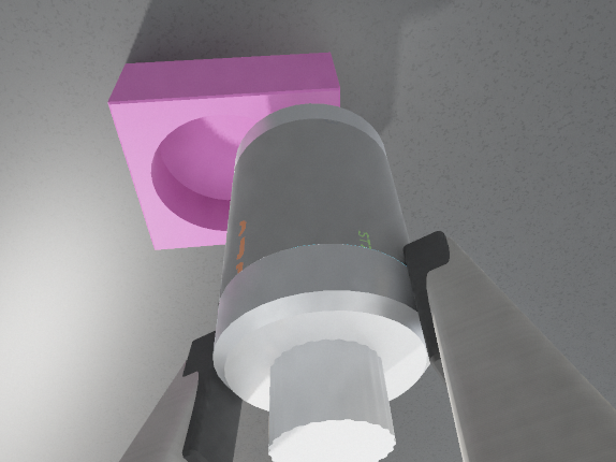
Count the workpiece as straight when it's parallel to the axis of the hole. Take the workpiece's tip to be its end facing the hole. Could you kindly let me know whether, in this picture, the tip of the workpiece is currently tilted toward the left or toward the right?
The tip is tilted toward the right.
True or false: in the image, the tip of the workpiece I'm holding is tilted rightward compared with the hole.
True
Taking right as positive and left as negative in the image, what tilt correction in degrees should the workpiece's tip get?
-2°
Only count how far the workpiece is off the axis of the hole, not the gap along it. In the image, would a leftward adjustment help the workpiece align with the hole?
Yes
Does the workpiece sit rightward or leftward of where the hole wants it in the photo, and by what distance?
Rightward, 21.5 mm
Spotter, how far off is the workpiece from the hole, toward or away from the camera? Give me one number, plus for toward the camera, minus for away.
+10.8 mm
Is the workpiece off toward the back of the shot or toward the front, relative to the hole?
Toward the front
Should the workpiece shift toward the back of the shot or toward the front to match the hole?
Toward the back
